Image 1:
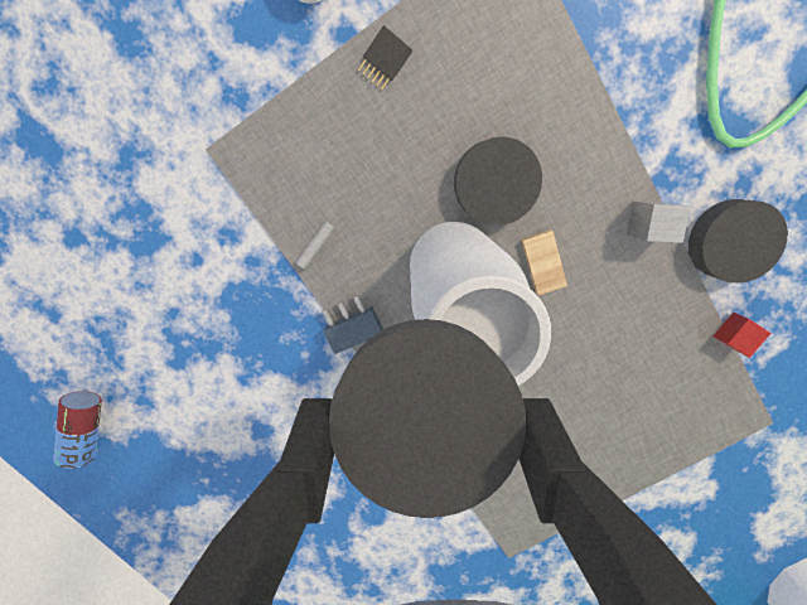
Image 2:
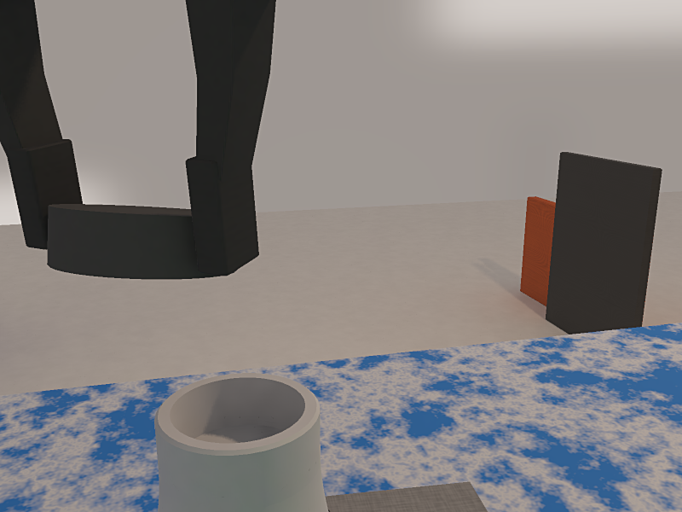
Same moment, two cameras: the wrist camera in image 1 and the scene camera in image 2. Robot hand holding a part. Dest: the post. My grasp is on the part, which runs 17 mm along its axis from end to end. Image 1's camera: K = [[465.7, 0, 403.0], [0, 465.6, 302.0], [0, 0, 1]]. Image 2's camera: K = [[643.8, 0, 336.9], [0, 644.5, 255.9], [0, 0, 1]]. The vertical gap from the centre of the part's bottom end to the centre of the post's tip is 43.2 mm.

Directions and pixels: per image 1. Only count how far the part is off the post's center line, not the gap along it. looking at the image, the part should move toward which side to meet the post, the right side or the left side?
the right side
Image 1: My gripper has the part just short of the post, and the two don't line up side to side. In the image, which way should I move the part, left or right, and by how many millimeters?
Right, 27.0 mm
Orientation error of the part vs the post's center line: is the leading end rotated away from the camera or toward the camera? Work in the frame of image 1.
Away
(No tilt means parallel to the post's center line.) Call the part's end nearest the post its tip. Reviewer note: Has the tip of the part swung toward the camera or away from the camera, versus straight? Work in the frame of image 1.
The tip has swung 10° away from the camera.
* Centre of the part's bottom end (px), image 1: (425, 405)
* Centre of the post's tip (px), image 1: (488, 338)
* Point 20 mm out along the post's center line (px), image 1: (498, 358)
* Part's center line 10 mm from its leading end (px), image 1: (426, 416)
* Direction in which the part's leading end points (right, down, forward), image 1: [0.01, -0.10, 0.99]
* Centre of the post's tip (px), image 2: (238, 407)
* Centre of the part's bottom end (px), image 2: (146, 266)
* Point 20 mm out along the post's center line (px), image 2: (235, 346)
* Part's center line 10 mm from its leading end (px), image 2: (147, 232)
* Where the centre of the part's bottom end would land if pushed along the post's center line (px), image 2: (157, 398)
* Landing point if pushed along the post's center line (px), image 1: (420, 351)
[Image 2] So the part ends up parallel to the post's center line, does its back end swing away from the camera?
No
